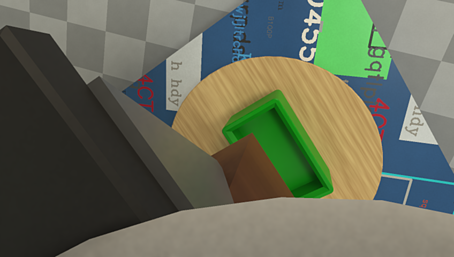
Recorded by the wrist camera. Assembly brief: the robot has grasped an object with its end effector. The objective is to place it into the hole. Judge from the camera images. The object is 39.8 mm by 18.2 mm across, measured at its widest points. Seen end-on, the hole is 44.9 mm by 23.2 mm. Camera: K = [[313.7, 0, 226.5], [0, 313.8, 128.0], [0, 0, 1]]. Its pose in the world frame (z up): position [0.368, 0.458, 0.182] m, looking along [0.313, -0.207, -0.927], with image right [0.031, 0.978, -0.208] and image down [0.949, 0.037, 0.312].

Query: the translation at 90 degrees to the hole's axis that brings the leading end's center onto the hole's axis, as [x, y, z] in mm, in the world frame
[4.6, 3.8, 0.0]

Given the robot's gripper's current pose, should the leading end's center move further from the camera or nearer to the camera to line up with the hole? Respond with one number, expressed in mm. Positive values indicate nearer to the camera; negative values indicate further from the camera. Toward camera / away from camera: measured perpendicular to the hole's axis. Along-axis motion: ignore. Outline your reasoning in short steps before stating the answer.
Leading end at (260, 189), hole at (277, 160)
Gap along the axis ≈ 35.9 mm
Pushed straight in, it lands at (269, 151)
Its miss has a component of 7.8 px nearer to the camera
Scale that way ≈ 1.97 px/mm
Offset = 7.8 / 1.97 = 4.0 mm
Answer: -4.0

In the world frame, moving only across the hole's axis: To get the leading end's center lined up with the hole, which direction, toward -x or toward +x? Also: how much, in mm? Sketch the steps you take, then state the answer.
Move to the right ≈ 4.4 mm, along [0.15, 0.99, 0.00]
Move further from the camera ≈ 4.0 mm, along [0.99, -0.15, 0.00]
x: 4.4 × 0.15 + 4.0 × 0.99 = 4.6 mm
Answer: +x, 4.6 mm

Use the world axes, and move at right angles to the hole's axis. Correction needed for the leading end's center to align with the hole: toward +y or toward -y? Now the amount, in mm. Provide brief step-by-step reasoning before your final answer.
Move to the right ≈ 4.4 mm, along [0.15, 0.99, 0.00]
Move further from the camera ≈ 4.0 mm, along [0.99, -0.15, 0.00]
y: 4.4 × 0.99 + 4.0 × -0.15 = 3.8 mm
Answer: +y, 3.8 mm

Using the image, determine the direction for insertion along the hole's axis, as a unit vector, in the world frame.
[0.00, 0.00, -1.00]

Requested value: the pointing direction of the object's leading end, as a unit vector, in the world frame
[0.00, 0.00, -1.00]

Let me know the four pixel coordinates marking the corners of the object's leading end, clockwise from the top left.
(213, 156), (251, 134), (308, 221), (269, 238)

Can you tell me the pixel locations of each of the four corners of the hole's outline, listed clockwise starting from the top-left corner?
(231, 132), (273, 108), (323, 188), (280, 207)

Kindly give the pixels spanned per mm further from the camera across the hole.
2.0

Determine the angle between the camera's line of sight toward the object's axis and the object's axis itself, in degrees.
30 deg

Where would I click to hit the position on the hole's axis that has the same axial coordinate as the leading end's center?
(271, 201)

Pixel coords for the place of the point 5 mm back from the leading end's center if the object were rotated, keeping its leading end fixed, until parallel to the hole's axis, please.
(259, 196)
